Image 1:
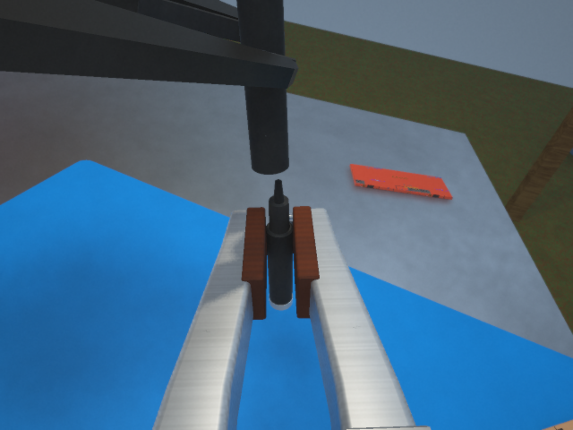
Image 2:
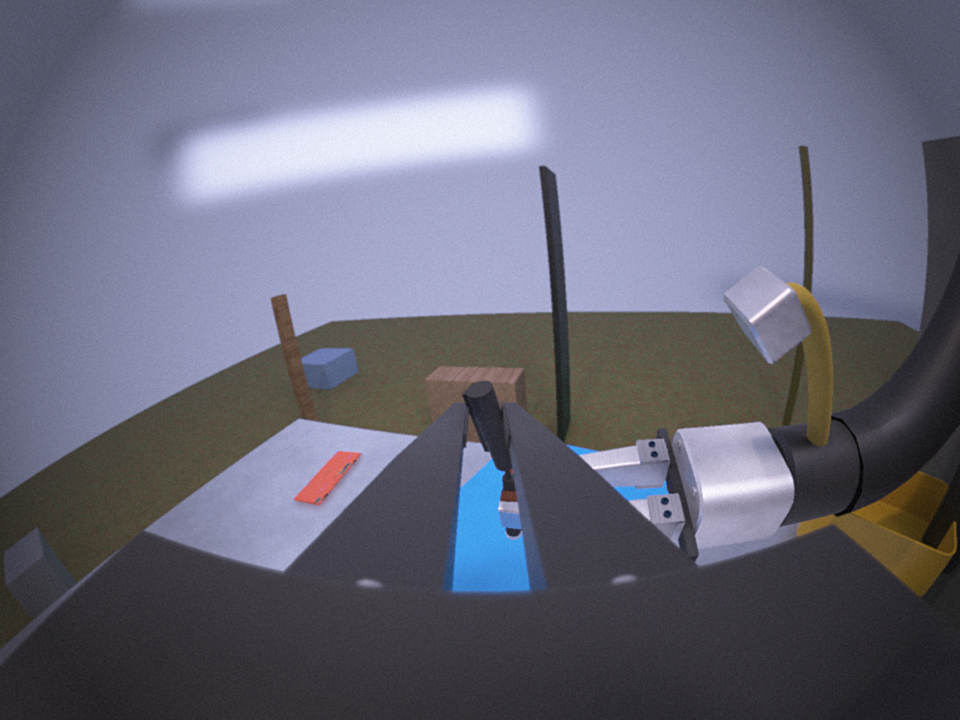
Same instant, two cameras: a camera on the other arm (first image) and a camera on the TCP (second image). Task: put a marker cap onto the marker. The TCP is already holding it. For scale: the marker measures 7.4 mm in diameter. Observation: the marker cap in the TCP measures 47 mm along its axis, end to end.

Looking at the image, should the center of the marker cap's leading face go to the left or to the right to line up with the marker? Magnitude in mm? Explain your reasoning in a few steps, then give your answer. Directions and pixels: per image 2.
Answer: Leading end at (506, 462), marker at (507, 467)
Gap along the axis ≈ 5.7 mm
Pushed straight on, it lands at (507, 470)
Its miss has a component of 0.5 px to the left
Scale that way ≈ 1.98 px/mm
Offset = 0.5 / 1.98 = 0.3 mm
So: Right, 0.3 mm

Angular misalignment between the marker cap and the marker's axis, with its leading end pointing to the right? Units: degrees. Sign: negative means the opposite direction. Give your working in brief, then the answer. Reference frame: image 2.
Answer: Leading end at (506, 462)
30 mm back along its center line: (490, 418)
If it were straight, that would be at (501, 416)
The difference has a component of 11.6 px to the left
At about 2.26 px/mm, that's 11.6 / 2.26 = 5.1 mm
Its back end leans asin(5.1 / 30) = 10° that way, so its leading end points to the right
So: 10
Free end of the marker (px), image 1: (278, 181)
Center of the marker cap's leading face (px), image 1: (270, 166)
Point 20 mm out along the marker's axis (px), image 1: (277, 124)
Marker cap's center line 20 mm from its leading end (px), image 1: (266, 102)
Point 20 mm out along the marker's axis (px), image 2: (504, 438)
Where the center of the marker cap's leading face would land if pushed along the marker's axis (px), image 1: (271, 181)

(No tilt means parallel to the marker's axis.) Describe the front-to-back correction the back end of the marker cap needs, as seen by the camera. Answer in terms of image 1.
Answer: Leaning toward the camera

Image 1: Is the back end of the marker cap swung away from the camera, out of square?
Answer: Yes
